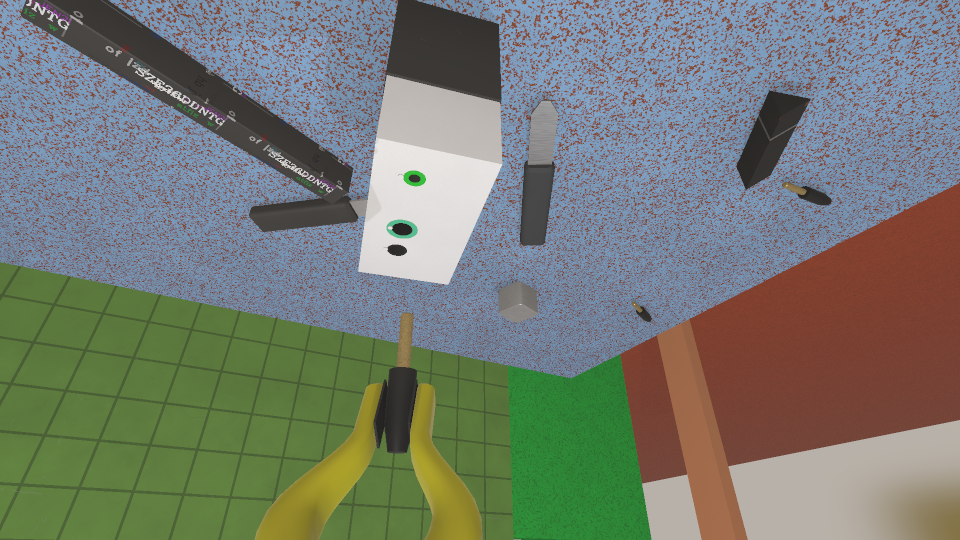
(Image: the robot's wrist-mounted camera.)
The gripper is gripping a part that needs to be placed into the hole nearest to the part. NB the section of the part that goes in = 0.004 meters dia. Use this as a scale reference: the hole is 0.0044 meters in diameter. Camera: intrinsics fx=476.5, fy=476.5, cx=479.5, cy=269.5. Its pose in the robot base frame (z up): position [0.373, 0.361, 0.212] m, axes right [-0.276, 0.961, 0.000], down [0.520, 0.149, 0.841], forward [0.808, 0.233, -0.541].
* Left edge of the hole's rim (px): (408, 177)
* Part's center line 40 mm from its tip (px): (397, 449)
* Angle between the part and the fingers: 33.9°
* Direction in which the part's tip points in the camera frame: [0.00, -0.89, 0.45]
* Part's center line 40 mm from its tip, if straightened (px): (394, 447)
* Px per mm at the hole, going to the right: 2.8
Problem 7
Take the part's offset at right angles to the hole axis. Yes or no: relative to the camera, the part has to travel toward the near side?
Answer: Yes
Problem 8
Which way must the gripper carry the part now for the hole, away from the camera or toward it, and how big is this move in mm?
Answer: Toward the camera, 3.5 mm.
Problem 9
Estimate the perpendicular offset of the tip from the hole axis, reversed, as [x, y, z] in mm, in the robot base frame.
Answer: [-3.3, -2.3, 0.0]
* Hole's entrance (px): (414, 178)
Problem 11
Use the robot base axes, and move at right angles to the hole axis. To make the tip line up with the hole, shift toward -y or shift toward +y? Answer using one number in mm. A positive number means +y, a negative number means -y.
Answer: -2.3
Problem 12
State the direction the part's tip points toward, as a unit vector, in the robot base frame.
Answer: [-0.10, -0.03, -0.99]
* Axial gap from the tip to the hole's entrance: 53.9 mm
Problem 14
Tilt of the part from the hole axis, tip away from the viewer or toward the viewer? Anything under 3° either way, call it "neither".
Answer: Toward
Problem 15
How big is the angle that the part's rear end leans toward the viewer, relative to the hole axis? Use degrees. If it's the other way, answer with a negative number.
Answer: -5.8
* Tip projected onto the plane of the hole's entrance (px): (419, 185)
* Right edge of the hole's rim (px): (420, 179)
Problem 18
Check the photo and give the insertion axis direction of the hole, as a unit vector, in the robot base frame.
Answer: [0.00, 0.00, -1.00]
